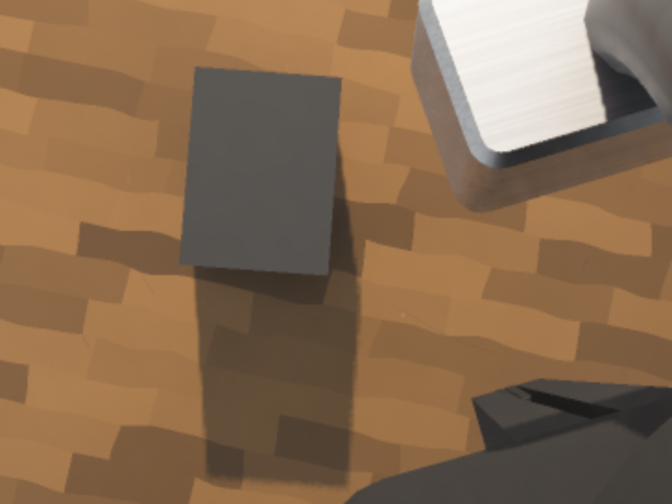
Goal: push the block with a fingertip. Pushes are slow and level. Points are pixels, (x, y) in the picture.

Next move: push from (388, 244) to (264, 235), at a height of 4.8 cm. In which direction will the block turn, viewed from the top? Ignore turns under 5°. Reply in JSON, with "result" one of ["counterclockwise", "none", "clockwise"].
{"result": "clockwise"}
